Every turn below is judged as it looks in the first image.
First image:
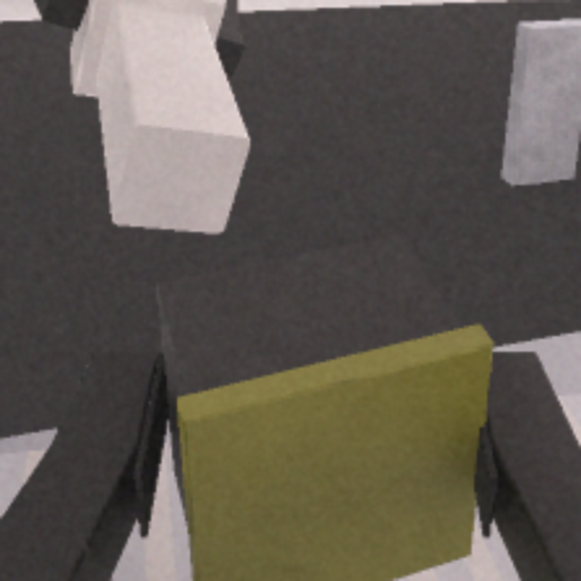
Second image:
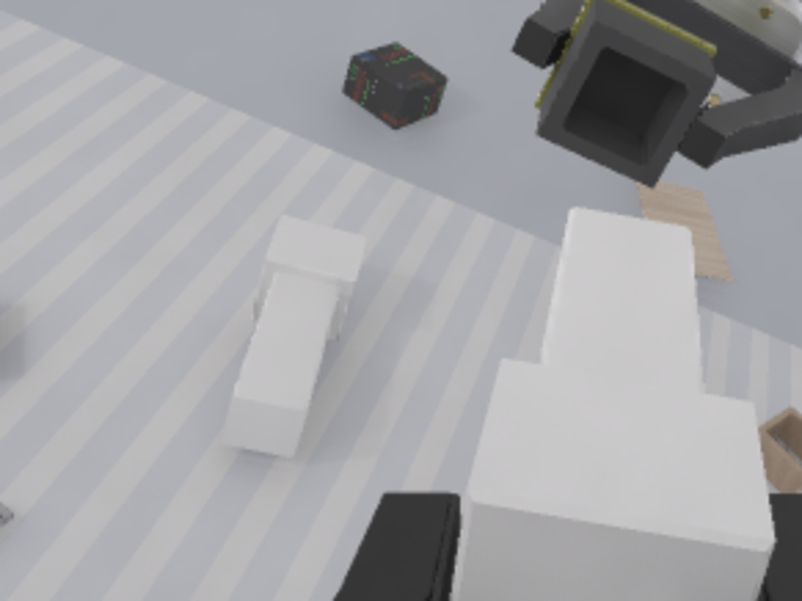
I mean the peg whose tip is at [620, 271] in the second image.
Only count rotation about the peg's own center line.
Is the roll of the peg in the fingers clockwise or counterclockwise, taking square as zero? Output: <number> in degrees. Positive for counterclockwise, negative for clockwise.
+10

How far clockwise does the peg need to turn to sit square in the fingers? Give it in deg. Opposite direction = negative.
+10
